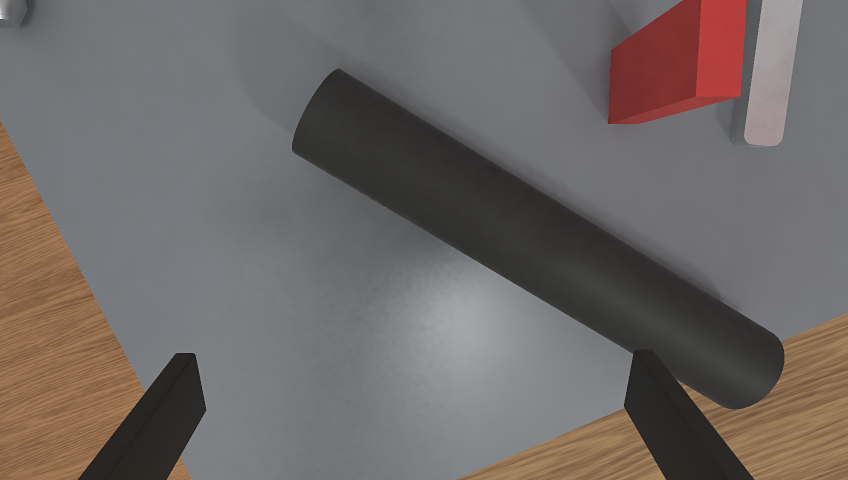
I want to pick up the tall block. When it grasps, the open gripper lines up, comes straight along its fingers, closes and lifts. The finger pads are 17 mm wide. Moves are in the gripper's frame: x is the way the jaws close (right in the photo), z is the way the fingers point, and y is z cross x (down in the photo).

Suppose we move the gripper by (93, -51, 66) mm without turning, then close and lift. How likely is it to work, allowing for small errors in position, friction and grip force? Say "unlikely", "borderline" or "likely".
borderline

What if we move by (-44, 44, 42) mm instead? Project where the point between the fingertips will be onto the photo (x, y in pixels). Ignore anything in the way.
(290, 407)

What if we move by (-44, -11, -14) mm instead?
(203, 376)
